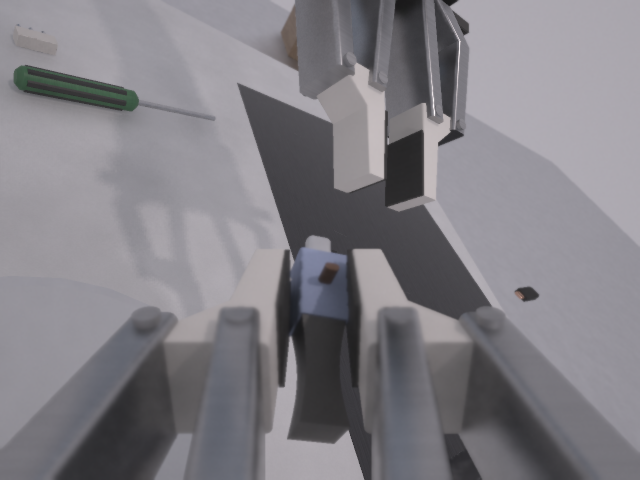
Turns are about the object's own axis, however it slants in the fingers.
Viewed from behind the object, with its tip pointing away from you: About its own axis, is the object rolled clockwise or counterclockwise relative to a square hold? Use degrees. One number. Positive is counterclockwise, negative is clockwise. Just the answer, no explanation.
-17
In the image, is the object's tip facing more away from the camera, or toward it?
away
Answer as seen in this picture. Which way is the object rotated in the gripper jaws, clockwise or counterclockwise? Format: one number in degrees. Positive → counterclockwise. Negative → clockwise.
-17
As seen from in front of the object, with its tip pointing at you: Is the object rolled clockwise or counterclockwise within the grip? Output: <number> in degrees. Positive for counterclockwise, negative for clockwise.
17
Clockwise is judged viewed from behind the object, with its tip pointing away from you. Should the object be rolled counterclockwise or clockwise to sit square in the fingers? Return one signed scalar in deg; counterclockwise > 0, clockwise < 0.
17
